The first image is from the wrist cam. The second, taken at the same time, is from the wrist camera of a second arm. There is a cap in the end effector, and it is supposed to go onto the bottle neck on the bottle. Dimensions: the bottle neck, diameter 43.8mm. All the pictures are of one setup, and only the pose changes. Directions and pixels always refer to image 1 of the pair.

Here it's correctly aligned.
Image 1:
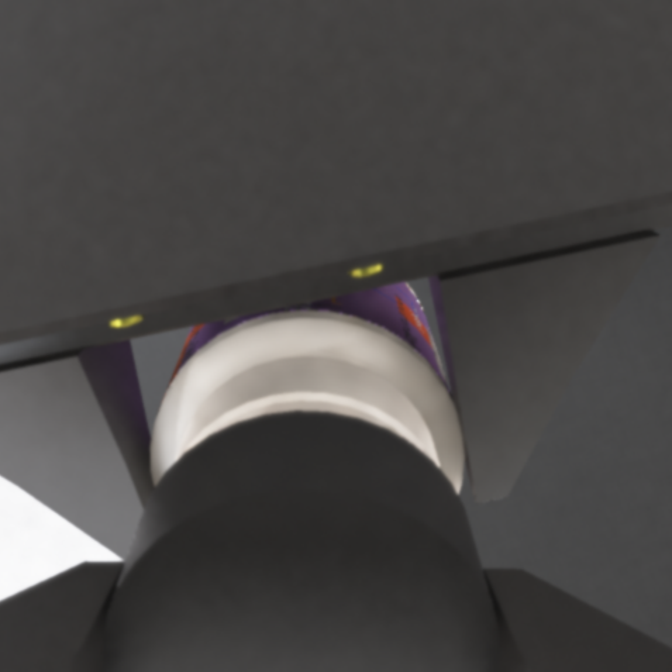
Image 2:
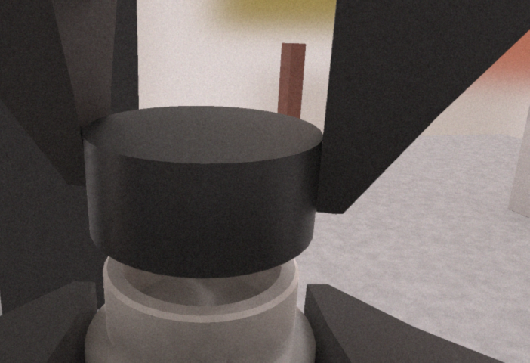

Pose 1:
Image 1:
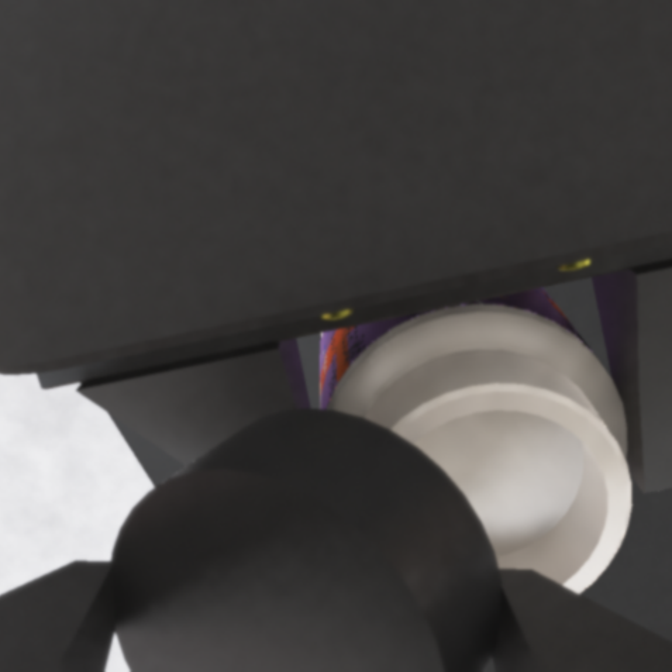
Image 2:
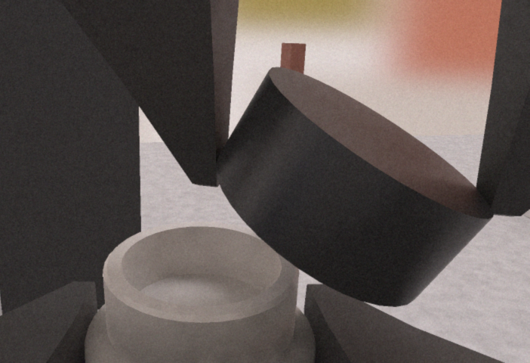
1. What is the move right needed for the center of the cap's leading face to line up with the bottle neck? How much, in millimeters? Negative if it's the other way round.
24
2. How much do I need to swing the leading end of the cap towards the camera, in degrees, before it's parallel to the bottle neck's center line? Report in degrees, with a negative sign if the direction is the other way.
8

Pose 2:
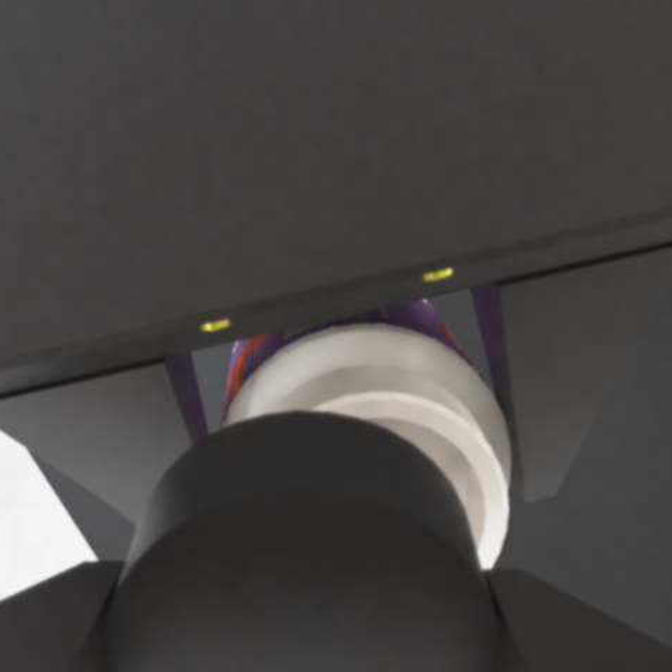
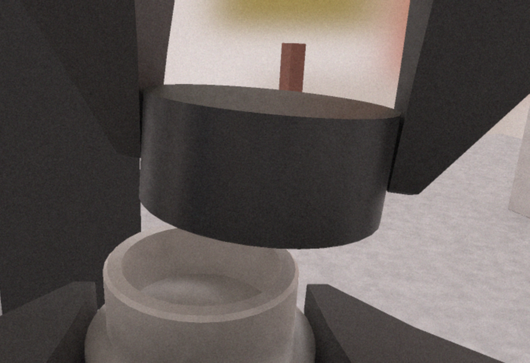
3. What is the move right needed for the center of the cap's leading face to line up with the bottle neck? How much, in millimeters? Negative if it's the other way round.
12
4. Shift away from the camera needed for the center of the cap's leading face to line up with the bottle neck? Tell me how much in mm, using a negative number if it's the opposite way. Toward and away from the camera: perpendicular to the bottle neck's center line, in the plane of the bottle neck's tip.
4
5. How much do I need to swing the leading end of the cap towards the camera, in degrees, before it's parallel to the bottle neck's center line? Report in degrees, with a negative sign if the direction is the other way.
-4

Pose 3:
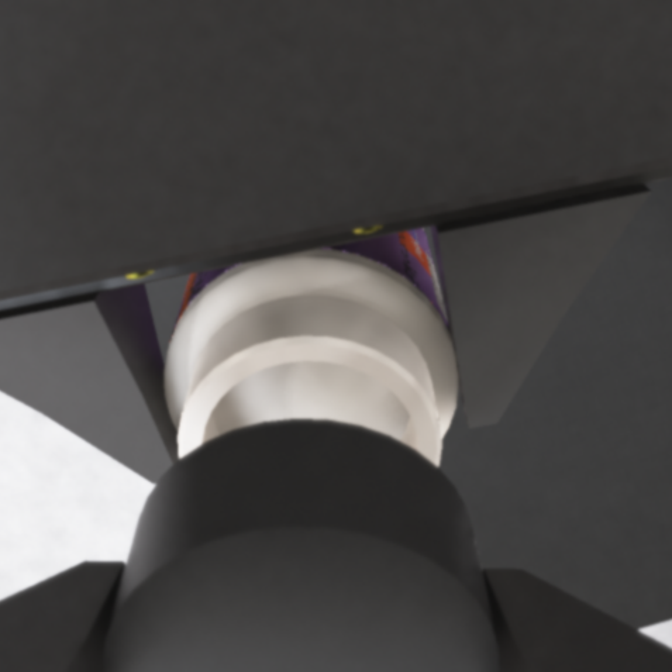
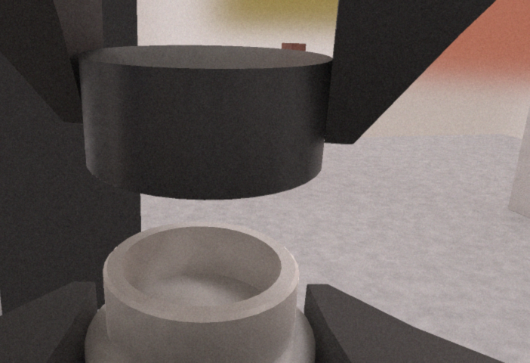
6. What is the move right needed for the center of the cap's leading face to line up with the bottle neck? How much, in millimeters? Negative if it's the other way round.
0
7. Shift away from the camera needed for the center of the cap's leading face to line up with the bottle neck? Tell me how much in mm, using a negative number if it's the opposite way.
0
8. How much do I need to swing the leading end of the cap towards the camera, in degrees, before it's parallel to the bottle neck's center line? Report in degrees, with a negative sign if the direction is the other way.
0

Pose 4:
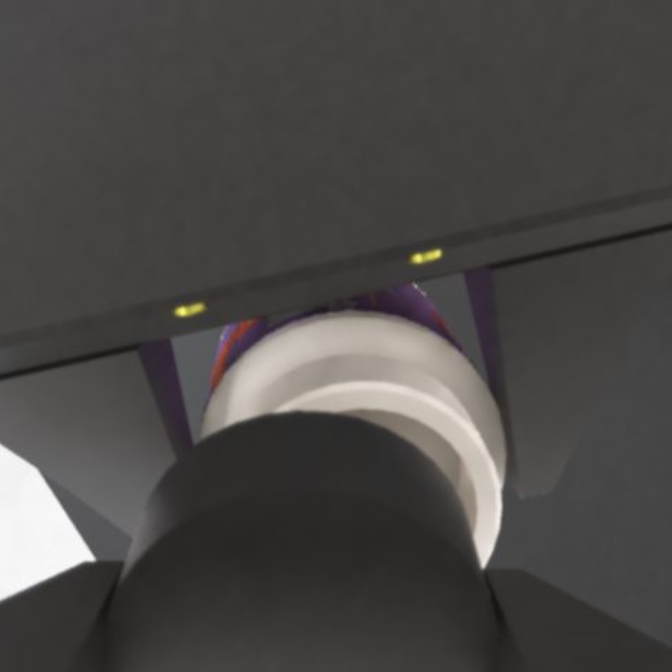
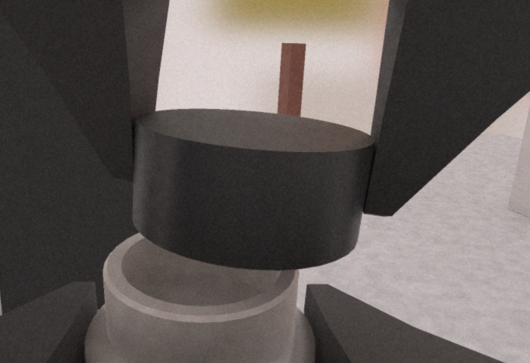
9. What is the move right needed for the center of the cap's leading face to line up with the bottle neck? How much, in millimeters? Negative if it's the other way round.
9
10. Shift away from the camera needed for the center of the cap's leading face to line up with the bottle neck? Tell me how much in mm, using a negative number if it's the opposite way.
-1
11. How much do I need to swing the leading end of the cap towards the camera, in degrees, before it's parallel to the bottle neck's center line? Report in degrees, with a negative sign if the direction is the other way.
-4

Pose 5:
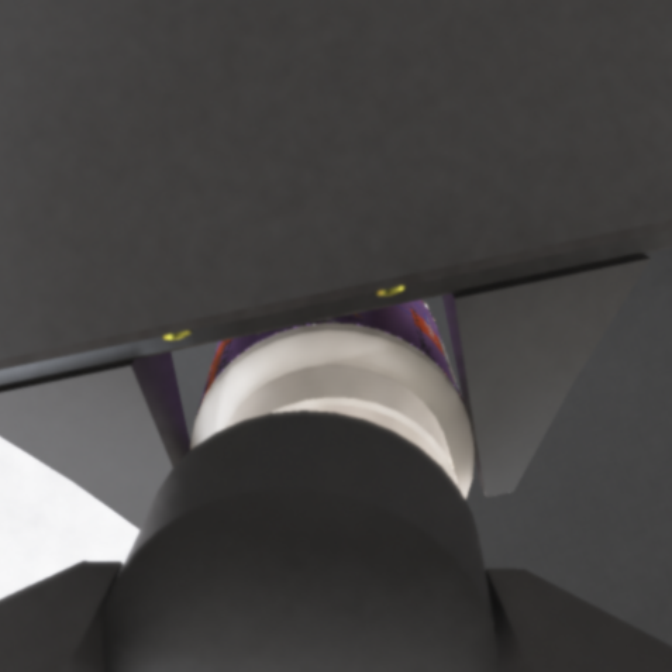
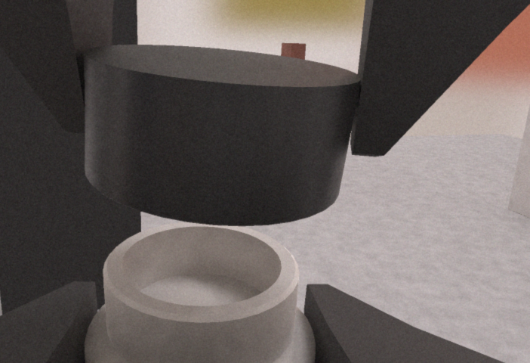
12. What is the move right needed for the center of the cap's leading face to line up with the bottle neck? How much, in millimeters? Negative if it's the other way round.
4
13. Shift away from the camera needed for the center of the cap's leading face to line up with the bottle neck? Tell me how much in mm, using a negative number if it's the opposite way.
7
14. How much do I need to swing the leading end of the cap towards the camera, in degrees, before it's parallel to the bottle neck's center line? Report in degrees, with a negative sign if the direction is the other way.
0
